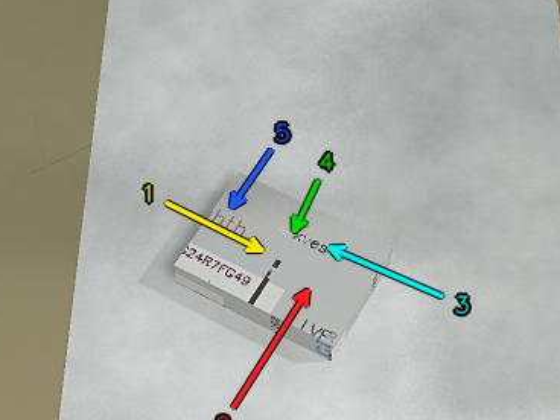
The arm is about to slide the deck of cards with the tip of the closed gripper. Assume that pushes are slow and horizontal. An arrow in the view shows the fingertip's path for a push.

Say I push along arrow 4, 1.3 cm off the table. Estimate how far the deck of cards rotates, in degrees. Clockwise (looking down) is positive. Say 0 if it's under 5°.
0
